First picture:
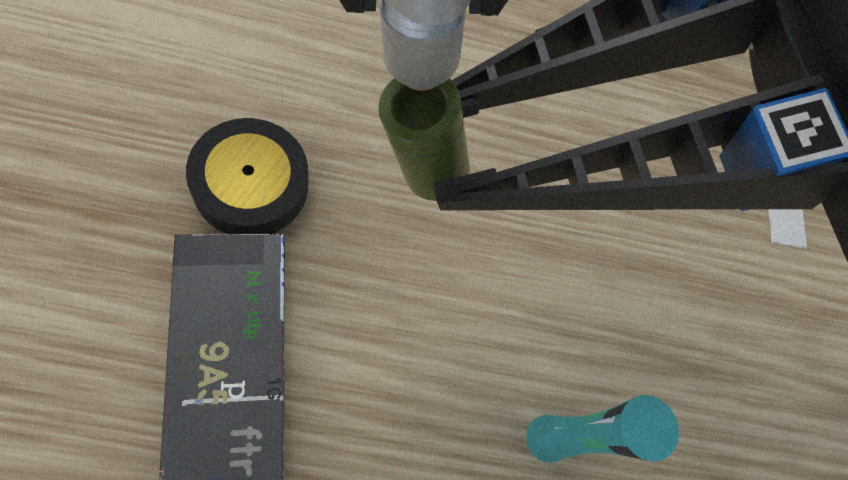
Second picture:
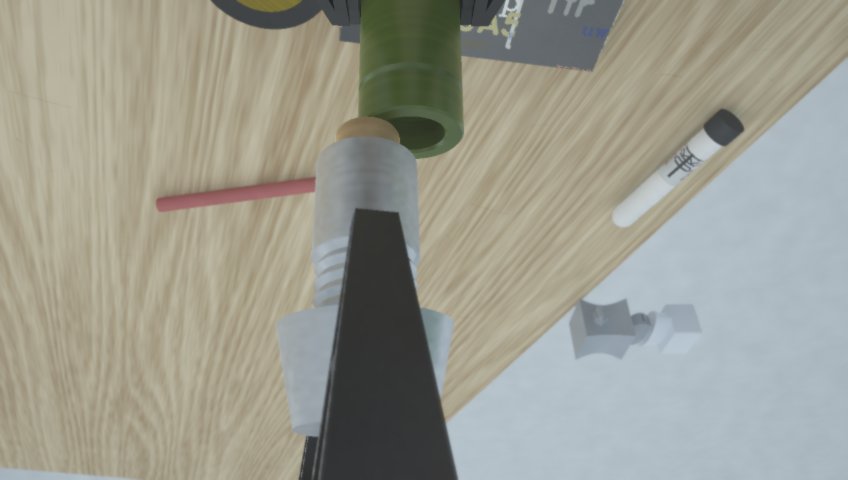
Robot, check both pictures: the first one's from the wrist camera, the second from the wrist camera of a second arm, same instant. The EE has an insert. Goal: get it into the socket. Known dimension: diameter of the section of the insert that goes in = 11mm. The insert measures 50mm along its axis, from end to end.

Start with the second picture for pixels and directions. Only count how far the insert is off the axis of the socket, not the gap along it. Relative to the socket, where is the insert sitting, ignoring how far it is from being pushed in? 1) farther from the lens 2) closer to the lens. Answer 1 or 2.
2
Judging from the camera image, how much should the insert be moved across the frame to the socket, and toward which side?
7.6 mm toward the right
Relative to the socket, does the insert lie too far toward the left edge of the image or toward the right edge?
It lies too far toward the left edge.
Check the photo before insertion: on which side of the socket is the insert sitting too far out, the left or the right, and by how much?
The left, 7.6 mm
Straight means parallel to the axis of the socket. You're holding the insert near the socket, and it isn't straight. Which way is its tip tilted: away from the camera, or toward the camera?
away
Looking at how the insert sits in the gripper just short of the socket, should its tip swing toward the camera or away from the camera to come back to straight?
Its tip should swing 7.9° toward the camera.
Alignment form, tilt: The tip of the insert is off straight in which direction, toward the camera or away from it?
The tip is off straight by 7.9° away from the camera.
